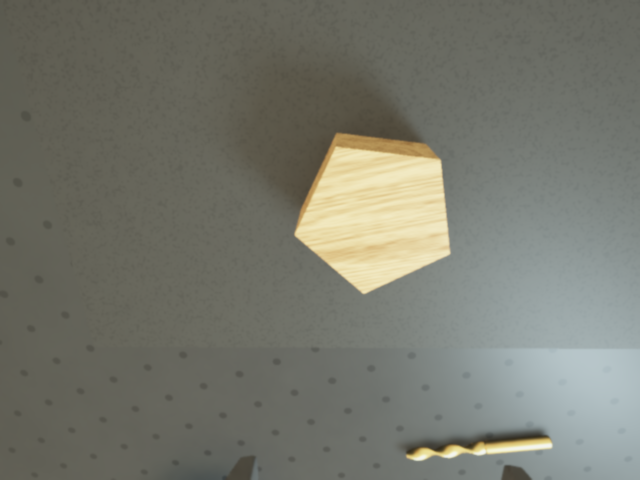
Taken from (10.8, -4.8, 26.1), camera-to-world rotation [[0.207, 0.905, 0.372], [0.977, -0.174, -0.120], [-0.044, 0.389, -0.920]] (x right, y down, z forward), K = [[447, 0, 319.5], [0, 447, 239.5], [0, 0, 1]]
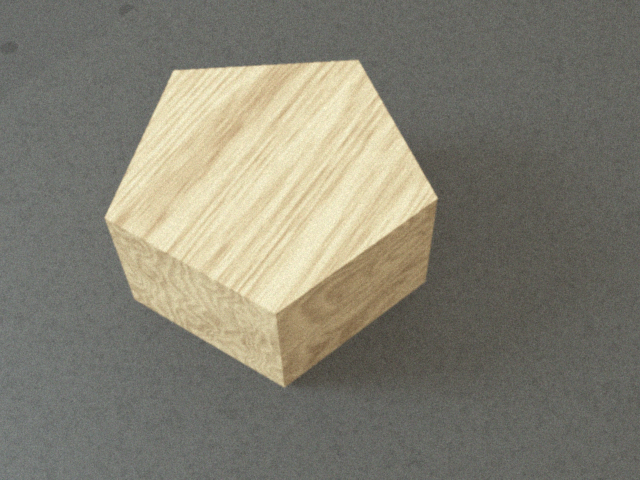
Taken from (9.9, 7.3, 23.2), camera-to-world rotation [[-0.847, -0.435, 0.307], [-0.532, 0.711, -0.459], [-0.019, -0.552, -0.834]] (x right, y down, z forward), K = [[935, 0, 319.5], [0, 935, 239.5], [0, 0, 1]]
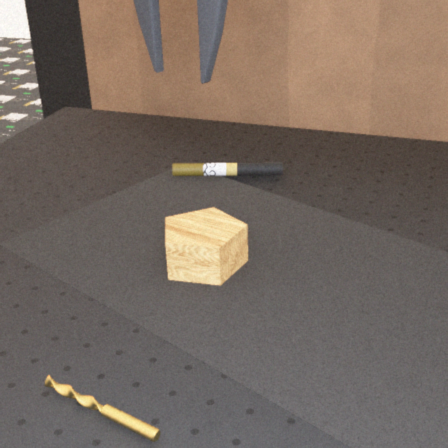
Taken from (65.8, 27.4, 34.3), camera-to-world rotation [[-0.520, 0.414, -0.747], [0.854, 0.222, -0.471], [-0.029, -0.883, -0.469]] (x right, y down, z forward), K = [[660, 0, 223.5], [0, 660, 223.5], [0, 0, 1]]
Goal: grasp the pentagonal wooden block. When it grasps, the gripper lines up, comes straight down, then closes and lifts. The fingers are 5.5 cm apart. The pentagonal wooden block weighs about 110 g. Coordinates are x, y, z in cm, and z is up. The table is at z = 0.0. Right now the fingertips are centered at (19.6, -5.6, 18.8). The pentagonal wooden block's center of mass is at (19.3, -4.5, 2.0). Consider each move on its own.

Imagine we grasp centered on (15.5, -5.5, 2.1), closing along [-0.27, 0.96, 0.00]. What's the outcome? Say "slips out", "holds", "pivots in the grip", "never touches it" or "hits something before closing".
slips out

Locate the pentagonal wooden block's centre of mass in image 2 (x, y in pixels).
(274, 210)

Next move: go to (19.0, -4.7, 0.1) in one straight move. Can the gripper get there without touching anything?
No.

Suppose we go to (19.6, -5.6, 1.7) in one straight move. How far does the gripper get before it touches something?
About 14.7 cm
